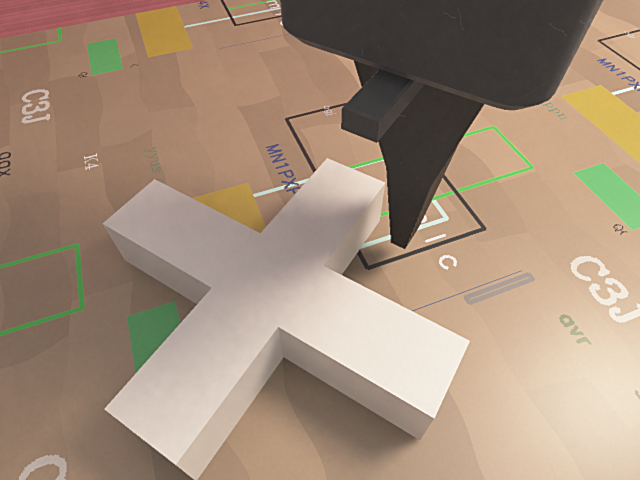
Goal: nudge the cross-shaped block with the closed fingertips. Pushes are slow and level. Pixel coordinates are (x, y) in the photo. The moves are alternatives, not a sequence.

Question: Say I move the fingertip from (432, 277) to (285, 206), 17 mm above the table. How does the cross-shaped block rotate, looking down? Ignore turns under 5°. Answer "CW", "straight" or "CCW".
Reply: CCW

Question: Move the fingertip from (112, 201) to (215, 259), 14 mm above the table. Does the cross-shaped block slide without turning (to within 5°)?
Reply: Yes

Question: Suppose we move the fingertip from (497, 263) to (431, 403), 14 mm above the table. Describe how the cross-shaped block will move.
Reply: It slides, and turns clockwise by about 20° (seen from above).
